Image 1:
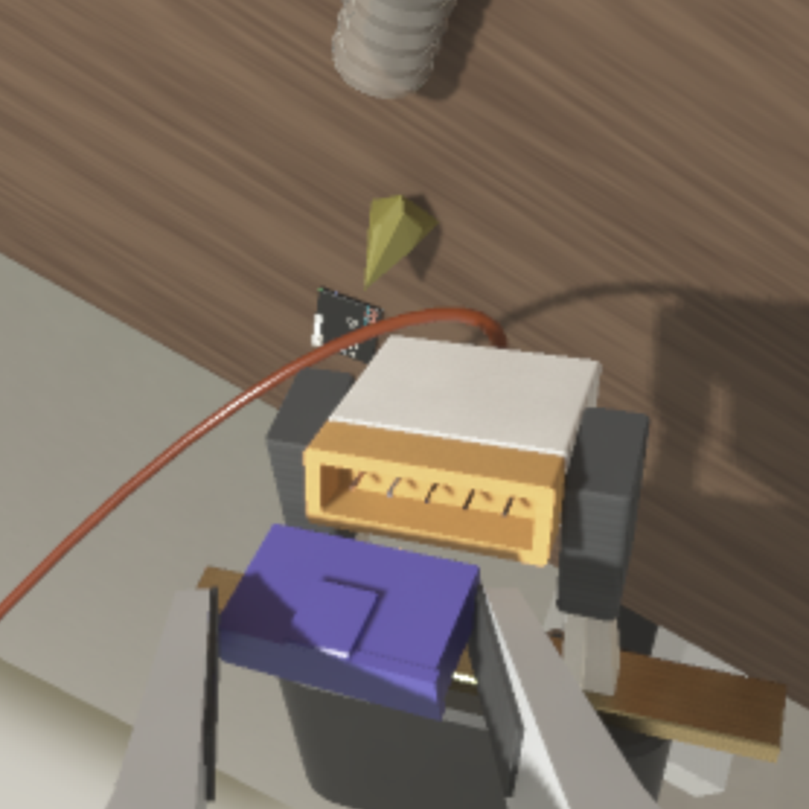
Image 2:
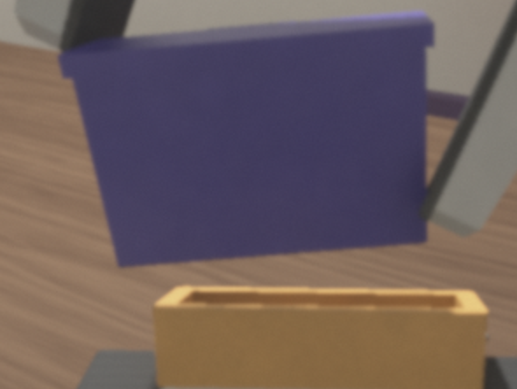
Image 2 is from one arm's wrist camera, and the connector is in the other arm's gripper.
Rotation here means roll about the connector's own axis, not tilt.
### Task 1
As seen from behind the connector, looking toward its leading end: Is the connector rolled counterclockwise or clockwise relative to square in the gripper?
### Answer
counterclockwise
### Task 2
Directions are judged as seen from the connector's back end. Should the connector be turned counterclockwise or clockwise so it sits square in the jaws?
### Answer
clockwise
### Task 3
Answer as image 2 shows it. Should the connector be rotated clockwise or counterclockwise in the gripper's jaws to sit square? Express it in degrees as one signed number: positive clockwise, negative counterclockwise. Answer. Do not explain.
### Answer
14
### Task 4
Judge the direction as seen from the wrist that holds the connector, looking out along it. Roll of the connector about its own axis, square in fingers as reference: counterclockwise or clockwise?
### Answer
counterclockwise
